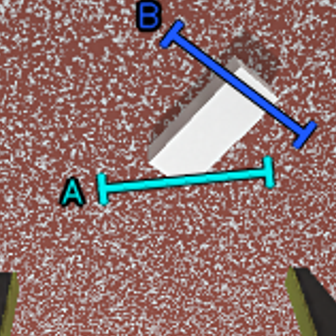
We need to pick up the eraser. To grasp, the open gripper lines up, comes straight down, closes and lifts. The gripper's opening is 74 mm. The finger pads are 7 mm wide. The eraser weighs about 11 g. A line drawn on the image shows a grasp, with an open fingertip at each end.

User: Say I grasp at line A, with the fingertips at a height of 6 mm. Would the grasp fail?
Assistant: Yes.
